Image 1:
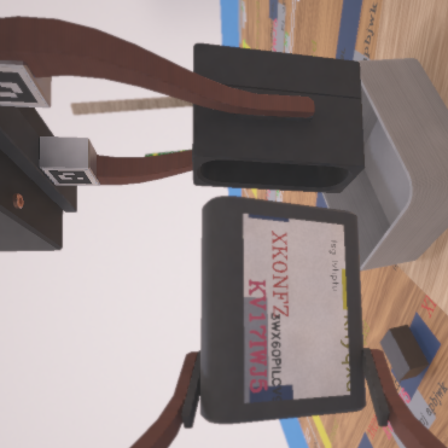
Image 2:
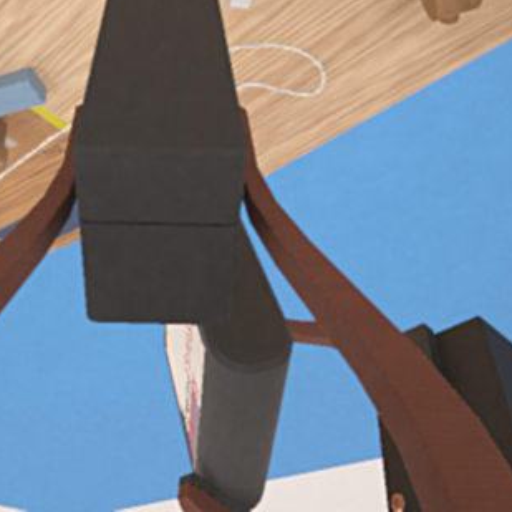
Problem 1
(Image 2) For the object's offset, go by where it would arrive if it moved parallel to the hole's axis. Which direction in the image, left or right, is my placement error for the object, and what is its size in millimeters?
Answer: Right, 14 mm
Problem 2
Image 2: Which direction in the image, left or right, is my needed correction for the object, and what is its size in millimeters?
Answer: Left, 14 mm
